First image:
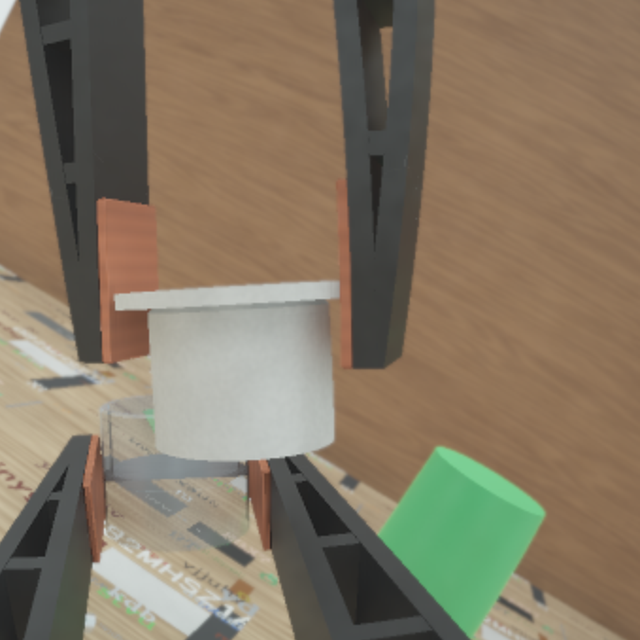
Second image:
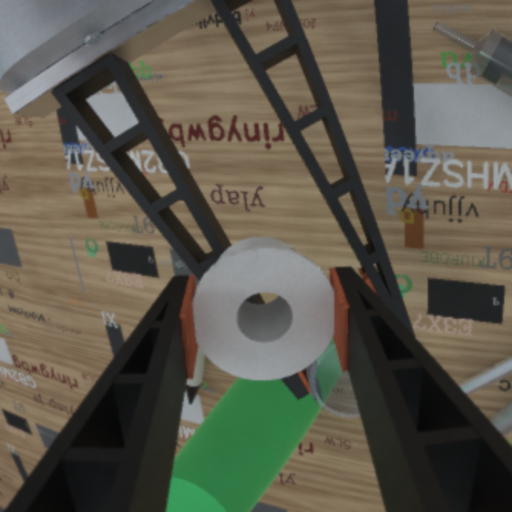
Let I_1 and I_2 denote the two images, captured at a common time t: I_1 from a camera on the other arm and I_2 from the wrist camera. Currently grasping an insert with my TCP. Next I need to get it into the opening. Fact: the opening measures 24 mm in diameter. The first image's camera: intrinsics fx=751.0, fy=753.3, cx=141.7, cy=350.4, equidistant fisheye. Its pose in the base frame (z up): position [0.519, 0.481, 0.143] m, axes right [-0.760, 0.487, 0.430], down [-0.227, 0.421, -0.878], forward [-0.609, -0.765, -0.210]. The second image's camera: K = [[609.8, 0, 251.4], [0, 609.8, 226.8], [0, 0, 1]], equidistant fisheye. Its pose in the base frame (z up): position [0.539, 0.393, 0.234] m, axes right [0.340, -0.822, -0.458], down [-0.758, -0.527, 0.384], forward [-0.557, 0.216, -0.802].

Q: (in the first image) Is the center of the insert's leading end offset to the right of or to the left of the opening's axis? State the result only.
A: right
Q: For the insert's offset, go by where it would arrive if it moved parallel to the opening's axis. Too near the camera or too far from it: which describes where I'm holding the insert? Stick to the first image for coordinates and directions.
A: Too near the camera.
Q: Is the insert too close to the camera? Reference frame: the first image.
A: Yes.
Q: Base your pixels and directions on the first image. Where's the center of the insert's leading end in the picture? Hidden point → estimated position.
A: (245, 440)
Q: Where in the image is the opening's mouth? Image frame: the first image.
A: (172, 403)
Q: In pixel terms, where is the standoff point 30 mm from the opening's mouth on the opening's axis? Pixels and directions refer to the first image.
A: (165, 238)
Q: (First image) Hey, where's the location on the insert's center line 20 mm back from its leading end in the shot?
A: (237, 289)
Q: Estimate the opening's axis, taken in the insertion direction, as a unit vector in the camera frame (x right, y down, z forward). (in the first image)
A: [0.05, 1.00, 0.08]
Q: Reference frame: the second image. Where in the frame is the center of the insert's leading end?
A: (259, 281)
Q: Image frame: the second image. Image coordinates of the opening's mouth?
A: (358, 377)
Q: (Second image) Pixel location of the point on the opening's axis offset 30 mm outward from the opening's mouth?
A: (380, 444)
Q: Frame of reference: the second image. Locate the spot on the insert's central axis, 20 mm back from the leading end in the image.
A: (264, 317)
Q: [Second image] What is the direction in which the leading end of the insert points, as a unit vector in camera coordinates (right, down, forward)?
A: [-0.04, -0.30, 0.95]
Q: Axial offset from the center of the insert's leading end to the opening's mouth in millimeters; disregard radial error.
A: 0 mm
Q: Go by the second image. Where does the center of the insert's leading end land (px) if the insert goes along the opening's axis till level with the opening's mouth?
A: (259, 281)
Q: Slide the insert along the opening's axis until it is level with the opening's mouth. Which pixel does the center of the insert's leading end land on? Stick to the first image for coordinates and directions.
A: (245, 443)
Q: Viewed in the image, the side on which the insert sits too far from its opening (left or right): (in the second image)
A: Left
